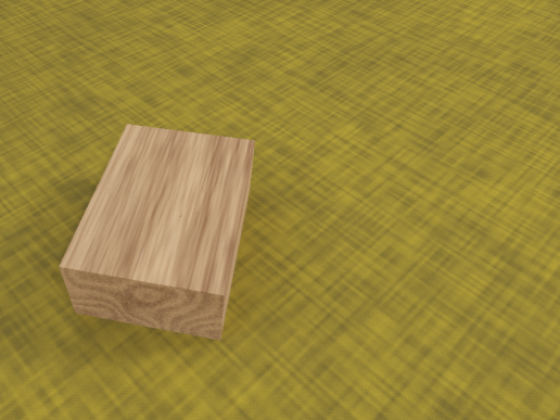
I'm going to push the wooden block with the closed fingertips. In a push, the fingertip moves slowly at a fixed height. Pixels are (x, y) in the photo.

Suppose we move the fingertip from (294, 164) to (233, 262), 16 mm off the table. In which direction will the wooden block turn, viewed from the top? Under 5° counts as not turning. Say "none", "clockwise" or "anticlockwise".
clockwise
